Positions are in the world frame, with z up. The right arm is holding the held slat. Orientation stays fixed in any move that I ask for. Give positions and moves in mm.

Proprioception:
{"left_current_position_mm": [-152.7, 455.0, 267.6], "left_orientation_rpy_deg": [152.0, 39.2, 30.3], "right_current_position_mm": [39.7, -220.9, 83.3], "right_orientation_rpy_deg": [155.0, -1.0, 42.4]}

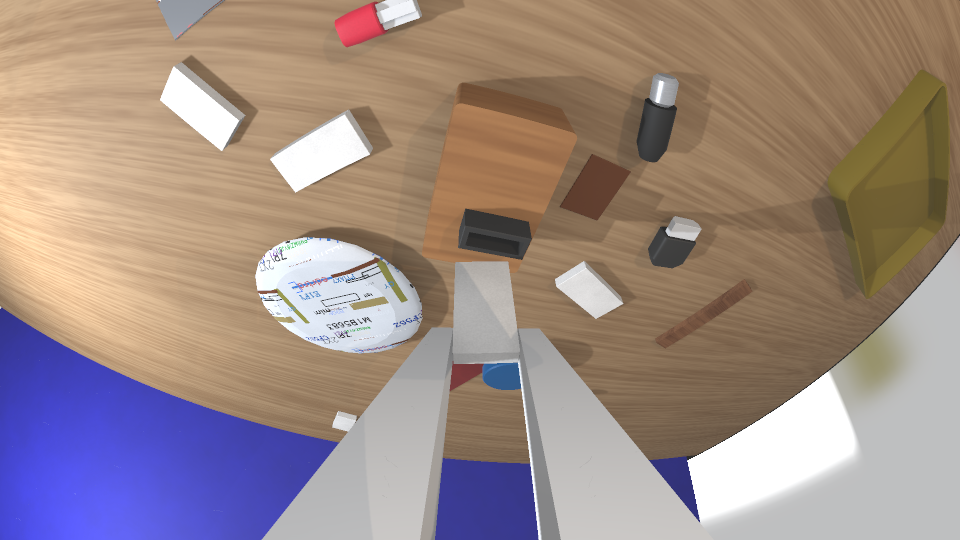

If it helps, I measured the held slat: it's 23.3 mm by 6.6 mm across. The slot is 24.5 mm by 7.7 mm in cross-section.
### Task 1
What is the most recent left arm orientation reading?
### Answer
[152.0, 39.2, 30.3]
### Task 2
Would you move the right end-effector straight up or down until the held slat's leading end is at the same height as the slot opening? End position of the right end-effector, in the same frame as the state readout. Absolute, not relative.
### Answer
[39.7, -220.9, 80.3]
